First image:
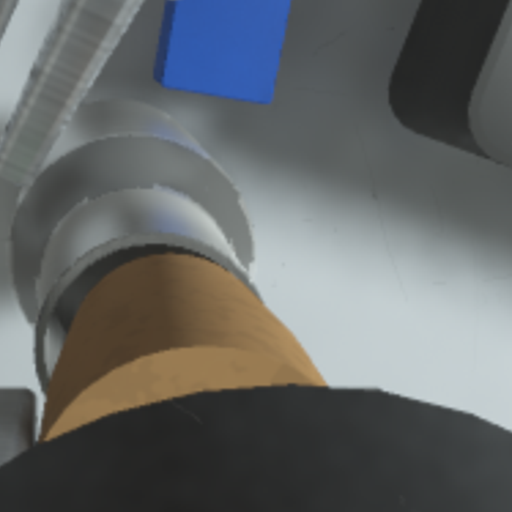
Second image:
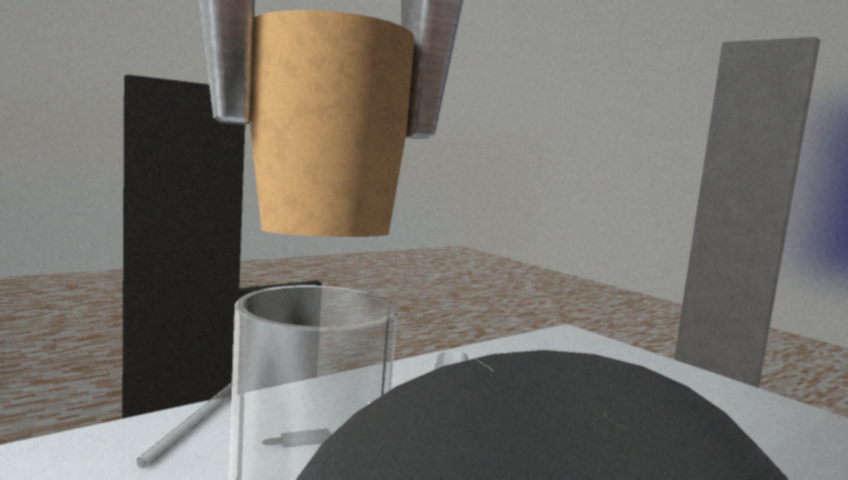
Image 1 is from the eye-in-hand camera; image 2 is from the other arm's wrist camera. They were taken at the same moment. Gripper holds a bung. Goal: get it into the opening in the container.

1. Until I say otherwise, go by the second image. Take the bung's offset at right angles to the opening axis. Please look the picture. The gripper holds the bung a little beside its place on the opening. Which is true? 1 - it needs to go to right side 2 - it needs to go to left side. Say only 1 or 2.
2
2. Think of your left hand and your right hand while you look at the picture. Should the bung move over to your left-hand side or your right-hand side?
It should move over to the left-hand side.
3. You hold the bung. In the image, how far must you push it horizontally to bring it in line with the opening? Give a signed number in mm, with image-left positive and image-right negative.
+0.8 mm
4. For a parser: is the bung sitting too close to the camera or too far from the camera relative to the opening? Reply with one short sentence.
It is too close to the camera.
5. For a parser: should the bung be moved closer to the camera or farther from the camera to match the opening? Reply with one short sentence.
It should be moved farther from the camera.
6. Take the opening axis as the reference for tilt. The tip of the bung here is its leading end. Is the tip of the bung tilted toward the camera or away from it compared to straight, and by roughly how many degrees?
Toward the camera, 5°
